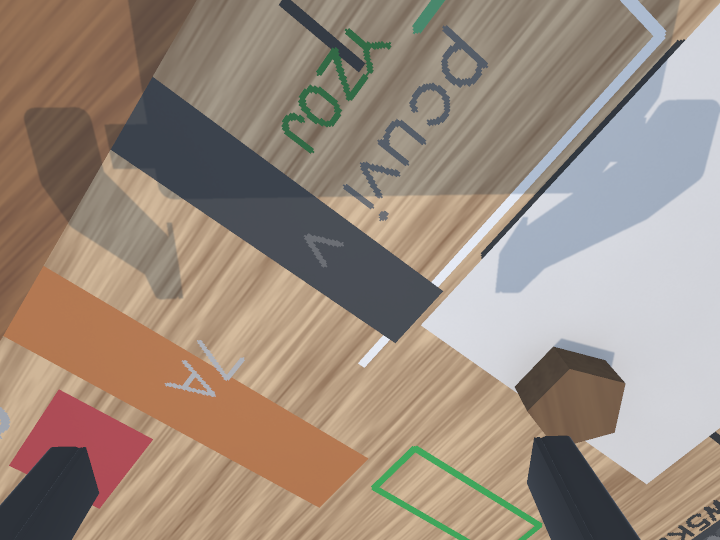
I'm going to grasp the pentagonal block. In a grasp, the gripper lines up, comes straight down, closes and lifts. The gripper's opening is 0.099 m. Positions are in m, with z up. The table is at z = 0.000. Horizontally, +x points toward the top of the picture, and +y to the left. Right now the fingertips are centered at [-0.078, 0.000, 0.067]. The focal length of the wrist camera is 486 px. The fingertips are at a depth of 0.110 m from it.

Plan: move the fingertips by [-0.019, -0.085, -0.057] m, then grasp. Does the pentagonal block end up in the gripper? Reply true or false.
true
